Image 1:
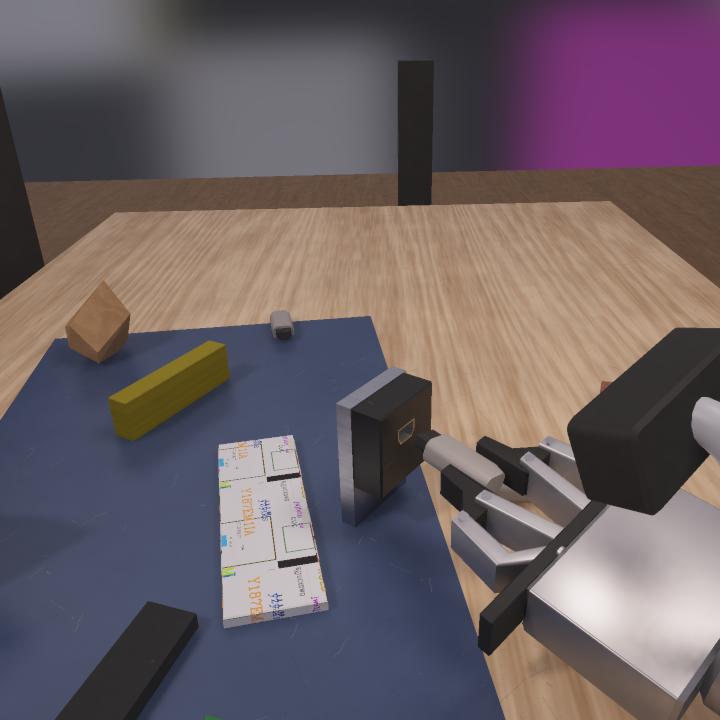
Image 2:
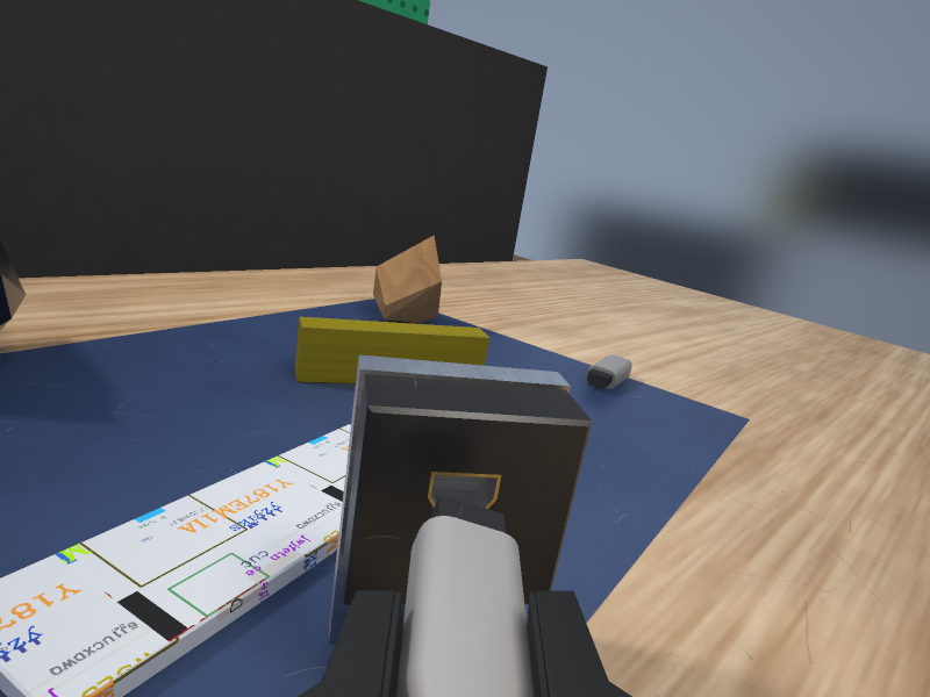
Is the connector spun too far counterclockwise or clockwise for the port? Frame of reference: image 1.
Clockwise
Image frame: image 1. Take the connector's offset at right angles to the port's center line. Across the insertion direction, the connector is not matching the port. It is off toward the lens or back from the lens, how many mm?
Toward the lens, 2 mm.
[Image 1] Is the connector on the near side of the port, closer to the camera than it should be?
Yes
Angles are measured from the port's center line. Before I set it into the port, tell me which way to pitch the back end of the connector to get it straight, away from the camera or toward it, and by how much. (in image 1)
Away from the camera by 4°
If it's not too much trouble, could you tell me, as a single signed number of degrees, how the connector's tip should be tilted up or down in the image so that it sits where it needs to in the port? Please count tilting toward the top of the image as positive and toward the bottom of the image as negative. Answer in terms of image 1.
-11°
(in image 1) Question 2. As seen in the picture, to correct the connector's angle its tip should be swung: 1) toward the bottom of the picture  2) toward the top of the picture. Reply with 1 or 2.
1
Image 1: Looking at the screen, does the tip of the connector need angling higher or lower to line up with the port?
Lower
